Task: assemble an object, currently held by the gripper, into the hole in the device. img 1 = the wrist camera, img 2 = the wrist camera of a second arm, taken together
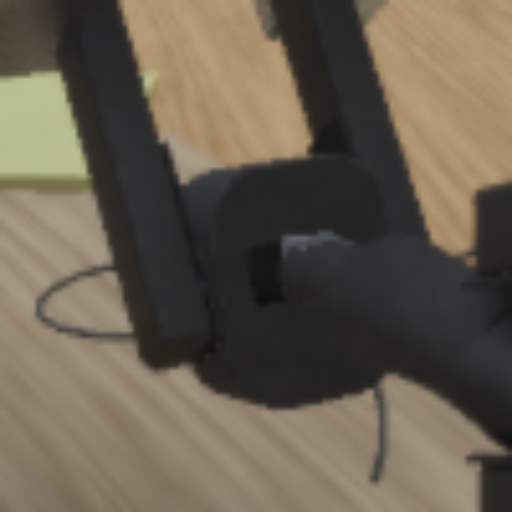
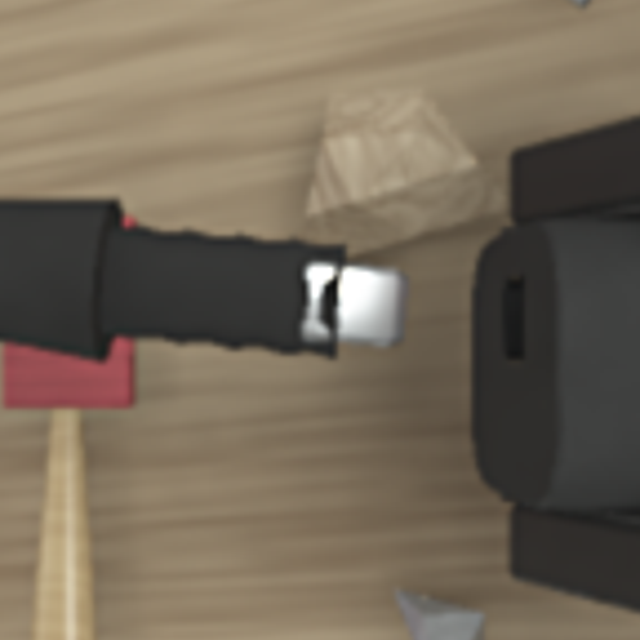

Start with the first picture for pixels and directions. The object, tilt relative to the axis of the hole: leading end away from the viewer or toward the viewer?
away
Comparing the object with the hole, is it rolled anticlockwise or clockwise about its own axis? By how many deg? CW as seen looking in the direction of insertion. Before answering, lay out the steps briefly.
Across its leading end, its midline runs from [304, 238] to [304, 285]
Matched to the hole, that would run from [302, 238] to [306, 285]
So it's rolled about 5° clockwise
Final answer: clockwise, 5°
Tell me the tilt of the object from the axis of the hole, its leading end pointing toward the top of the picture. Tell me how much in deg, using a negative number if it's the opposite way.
8
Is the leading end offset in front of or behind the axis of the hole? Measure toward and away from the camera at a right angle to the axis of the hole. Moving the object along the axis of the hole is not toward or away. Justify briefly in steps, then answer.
The first picture: leading end at [304, 262], hole at [278, 272]
The second picture: leading end at [405, 308], hole at [513, 318]
Let g be the gap along the axis, d the offset away from the first picture's camera, and s the offset downward in the first picture
s ≈ -1.5 mm
In the first picture it looks 3.0 mm out along the axis: 0.41 g + 0.91 d + 0.01 s = 3.0
In the second picture it looks 9.4 mm out along the axis: 0.97 g + 0.05 d + 0.25 s = 9.4
Solving: g = 10.1 mm, d = -1.3 mm
Final answer: in front
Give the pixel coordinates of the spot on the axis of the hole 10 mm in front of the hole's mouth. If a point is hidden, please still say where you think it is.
[312, 275]
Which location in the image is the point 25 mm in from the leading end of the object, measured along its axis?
[389, 300]
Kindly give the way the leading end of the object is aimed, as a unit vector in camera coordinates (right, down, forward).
[-0.26, -0.26, 0.93]
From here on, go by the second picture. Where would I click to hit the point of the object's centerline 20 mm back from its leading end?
[181, 287]
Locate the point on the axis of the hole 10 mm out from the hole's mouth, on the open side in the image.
[403, 318]
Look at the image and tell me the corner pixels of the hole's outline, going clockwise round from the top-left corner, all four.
[503, 280], [524, 274], [524, 359], [503, 359]
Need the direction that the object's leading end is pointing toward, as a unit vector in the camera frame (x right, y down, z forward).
[0.99, 0.10, -0.08]
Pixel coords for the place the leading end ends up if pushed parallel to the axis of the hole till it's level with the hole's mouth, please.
[519, 308]
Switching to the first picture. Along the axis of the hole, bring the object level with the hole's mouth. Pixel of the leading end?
[270, 260]
